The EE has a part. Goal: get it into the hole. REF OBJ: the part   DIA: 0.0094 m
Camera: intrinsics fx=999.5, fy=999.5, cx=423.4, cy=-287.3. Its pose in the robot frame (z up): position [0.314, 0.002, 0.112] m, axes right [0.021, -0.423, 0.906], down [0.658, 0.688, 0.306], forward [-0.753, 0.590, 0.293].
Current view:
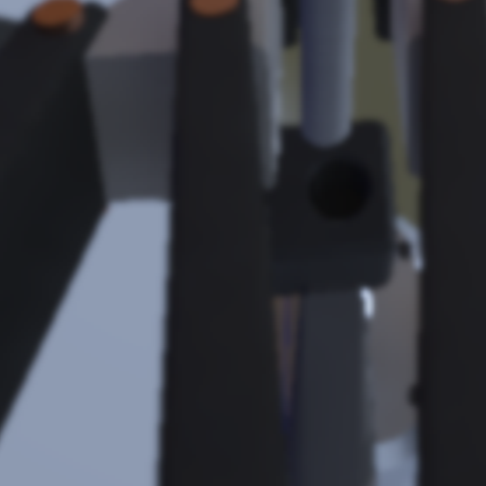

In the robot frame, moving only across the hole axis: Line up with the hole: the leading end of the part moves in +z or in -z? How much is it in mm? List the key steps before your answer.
Move right ≈ 3.0 mm, along [-0.02, -0.36, 0.93]
Move away from the camera ≈ -2.6 mm, along [-1.00, 0.01, -0.02]
z: 3.0 × 0.93 + -2.6 × -0.02 = 2.8 mm
=> +z, 2.8 mm
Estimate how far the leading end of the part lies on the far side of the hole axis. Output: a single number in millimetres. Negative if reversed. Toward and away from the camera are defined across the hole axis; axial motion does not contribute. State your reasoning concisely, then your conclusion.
Tip at (325, 123), hole at (339, 187)
Gap along the axis ≈ 21.6 mm
Pushed straight in, it lands at (324, 174)
Its miss has a component of 12.9 px away from the camera
Scale that way ≈ 4.97 px/mm
Offset = 12.9 / 4.97 = 2.6 mm
=> +2.6
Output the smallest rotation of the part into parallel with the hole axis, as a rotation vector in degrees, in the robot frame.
[0, -2, 6]
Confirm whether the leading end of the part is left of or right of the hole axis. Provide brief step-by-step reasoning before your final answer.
Tip at (325, 123), hole at (339, 187)
Gap along the axis ≈ 21.6 mm
Pushed straight in, it lands at (324, 174)
Its miss has a component of 14.7 px left
Scale that way ≈ 4.94 px/mm
Offset = 14.7 / 4.94 = 3.0 mm
=> Left
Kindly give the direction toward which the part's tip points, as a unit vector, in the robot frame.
[0.11, 0.93, 0.36]
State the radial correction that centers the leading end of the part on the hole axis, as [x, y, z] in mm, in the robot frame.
[2.5, -1.1, 2.8]
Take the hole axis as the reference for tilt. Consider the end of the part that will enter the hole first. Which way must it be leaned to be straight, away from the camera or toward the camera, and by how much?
Away from the camera, 6°
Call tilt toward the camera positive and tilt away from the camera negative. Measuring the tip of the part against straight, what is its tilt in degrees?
+6°
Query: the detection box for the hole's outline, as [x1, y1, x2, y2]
[308, 157, 369, 218]
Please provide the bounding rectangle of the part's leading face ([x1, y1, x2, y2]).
[300, 101, 350, 146]
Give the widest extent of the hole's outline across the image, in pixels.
62 px
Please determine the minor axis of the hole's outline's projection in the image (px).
60 px
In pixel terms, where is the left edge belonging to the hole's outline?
(308, 187)
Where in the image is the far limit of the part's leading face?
(326, 101)
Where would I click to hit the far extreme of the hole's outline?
(339, 157)
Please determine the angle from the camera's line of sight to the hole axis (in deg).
24 degrees
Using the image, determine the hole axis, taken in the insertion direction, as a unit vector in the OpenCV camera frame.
[-0.07, 0.75, 0.66]
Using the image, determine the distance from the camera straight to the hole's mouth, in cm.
22.5 cm
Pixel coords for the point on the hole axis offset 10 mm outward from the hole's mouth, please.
(340, 164)
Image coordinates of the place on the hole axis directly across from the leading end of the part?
(341, 136)
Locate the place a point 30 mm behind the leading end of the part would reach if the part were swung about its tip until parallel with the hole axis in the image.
(326, 38)
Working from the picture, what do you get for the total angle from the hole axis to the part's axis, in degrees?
6 degrees
